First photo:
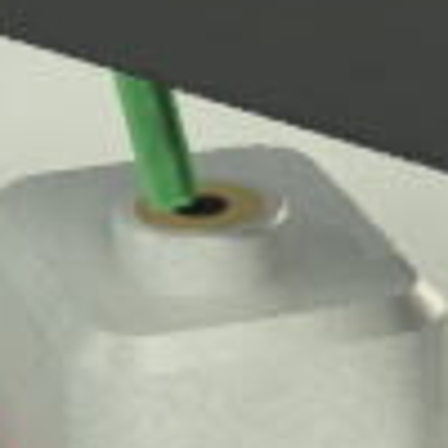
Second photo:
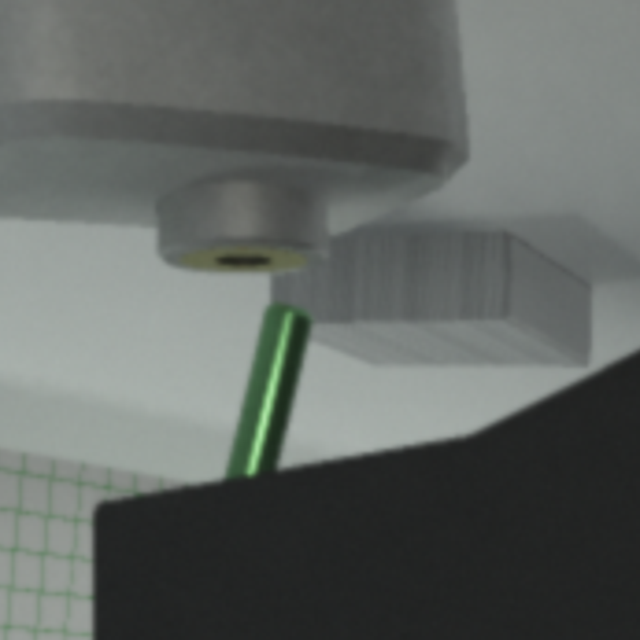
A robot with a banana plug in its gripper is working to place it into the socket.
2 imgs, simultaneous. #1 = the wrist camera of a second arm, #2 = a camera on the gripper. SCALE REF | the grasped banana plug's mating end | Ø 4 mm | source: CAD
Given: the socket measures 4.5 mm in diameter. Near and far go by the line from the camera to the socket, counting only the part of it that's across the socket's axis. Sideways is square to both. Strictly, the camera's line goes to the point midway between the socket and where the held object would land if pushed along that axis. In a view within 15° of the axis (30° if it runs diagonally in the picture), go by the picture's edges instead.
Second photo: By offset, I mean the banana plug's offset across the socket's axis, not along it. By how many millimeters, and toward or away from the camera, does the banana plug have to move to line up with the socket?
5.2 mm toward the camera.
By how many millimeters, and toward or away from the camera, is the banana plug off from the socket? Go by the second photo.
5.2 mm away from the camera.
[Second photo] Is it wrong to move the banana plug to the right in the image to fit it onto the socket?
Yes
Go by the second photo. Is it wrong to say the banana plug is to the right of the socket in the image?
No
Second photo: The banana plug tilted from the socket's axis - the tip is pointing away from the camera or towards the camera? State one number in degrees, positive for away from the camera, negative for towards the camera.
-5
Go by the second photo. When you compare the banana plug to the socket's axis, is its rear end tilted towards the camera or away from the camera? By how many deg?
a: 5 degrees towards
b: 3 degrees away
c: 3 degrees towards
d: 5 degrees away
d
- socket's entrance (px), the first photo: [199, 206]
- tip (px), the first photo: [175, 203]
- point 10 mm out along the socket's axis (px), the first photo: [195, 79]
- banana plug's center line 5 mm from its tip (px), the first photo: [158, 138]
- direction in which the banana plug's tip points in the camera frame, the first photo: [0.25, 0.96, 0.11]
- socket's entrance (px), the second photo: [243, 260]
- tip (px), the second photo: [291, 306]
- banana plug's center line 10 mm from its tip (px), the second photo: [261, 429]
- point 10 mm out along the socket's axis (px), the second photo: [246, 391]
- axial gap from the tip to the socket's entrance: 2.7 mm
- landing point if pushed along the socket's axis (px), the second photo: [289, 272]
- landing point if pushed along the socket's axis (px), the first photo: [176, 238]
